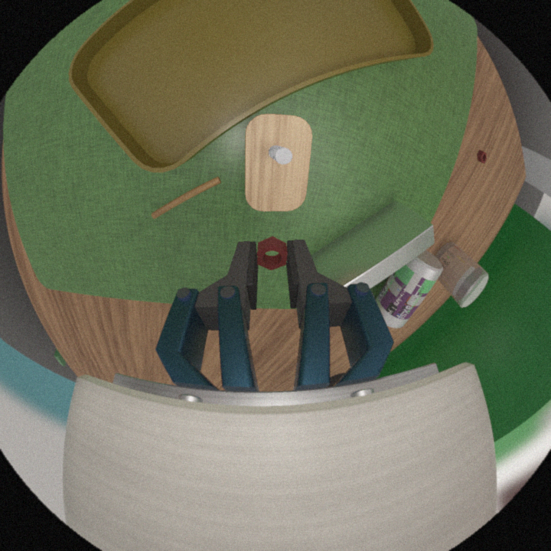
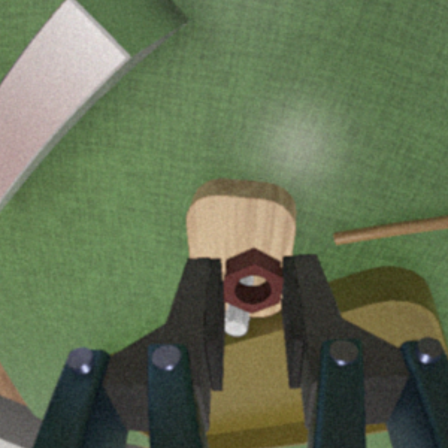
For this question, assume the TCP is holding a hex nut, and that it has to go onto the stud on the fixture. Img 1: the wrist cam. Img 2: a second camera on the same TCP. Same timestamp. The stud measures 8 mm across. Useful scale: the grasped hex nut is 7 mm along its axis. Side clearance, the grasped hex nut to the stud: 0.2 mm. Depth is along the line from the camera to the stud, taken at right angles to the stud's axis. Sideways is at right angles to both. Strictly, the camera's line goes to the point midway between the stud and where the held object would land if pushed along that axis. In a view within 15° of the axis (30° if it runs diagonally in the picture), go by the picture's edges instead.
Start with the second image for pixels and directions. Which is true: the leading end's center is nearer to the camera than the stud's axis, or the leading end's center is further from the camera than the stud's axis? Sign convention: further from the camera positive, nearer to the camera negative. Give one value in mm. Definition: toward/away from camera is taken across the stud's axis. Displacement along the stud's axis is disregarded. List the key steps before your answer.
The second image: leading end at [252, 271], stud at [235, 328]
The first image: leading end at [271, 248], stud at [283, 156]
Let g be the gap along the axis, d the offset away from the second image's camera, and s the offset to the right in the second image
s ≈ 2.1 mm
In the second image it looks -13.9 mm out along the axis: 0.8 g + 0.6 d - 0.01 s = -13.9
In the first image it looks 39.0 mm across the axis (down is positive): -0.94 d + 0.34 s = 39.0
Solving: g = 13.2 mm, d = -40.7 mm
So: -40.7
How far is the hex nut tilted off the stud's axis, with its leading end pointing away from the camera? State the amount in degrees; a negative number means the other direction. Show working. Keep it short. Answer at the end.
Leading end at [252, 271]
10 mm back along its center line: [253, 300]
If it were straight, that would be at [247, 303]
The difference has a component of 3.7 px nearer to the camera
At about 3.0 px/mm, that's 3.7 / 3.0 = 1.2 mm
Its back end leans asin(1.2 / 10) = 7° that way, so its leading end points further from the camera
So: 7
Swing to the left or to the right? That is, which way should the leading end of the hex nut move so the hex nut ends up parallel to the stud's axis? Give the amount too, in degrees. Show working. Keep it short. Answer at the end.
Leading end at [252, 271]
10 mm back along its center line: [253, 300]
If it were straight, that would be at [247, 303]
The difference has a component of 5.1 px to the right
At about 4.59 px/mm, that's 5.1 / 4.59 = 1.1 mm
Its back end leans asin(1.1 / 10) = 6° that way, so its leading end points to the left
So: right, 6 deg
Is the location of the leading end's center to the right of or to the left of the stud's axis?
right
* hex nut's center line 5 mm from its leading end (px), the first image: [271, 255]
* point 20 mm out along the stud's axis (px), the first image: [295, 161]
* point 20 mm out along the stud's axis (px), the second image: [226, 380]
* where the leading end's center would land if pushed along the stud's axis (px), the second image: [257, 237]
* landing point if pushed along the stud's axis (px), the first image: [268, 235]
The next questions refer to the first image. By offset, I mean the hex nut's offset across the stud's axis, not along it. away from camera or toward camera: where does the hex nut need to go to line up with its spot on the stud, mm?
toward camera, 32.6 mm
